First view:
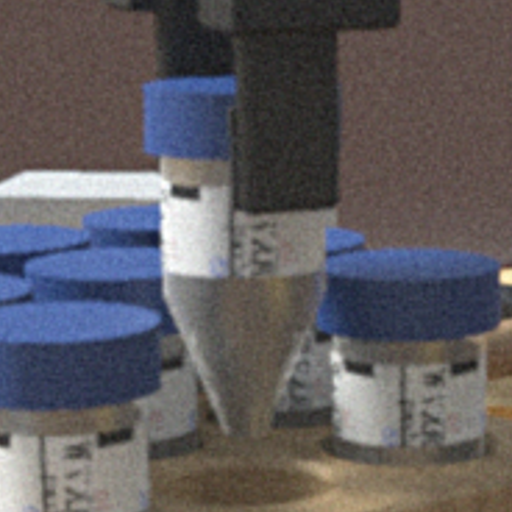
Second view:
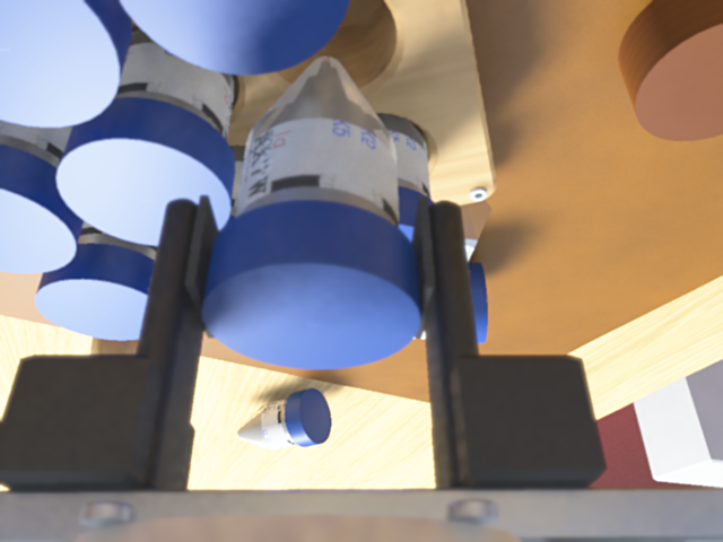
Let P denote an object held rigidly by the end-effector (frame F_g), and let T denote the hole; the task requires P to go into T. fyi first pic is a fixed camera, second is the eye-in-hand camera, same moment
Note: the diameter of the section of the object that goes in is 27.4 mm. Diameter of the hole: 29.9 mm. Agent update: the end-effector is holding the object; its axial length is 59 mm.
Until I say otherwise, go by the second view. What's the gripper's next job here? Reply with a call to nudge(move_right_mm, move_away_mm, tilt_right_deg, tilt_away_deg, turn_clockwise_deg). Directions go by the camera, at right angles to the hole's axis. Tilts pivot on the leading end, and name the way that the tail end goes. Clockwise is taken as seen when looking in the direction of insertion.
nudge(0.0, -0.1, 1, 1, 0)
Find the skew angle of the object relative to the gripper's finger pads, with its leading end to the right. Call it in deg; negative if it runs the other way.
1
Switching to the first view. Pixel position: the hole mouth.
(247, 480)
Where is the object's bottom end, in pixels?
(245, 432)
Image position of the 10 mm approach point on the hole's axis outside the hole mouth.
(245, 424)
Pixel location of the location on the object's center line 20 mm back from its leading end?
(244, 318)
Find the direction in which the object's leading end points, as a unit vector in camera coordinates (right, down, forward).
[0.00, 0.97, 0.23]
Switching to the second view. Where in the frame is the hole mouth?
(327, 44)
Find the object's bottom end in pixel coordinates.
(326, 70)
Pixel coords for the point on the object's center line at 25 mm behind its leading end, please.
(321, 159)
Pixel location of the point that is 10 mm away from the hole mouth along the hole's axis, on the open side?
(326, 75)
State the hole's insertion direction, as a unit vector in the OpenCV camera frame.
[-0.01, -0.84, 0.54]
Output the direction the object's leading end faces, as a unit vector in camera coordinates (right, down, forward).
[0.01, -0.83, 0.55]
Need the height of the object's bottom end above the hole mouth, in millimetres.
8.4
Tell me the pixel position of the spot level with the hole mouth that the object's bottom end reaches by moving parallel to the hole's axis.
(327, 44)
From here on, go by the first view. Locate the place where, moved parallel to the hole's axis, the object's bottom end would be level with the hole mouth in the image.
(246, 480)
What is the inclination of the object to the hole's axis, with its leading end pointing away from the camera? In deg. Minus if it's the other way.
-1
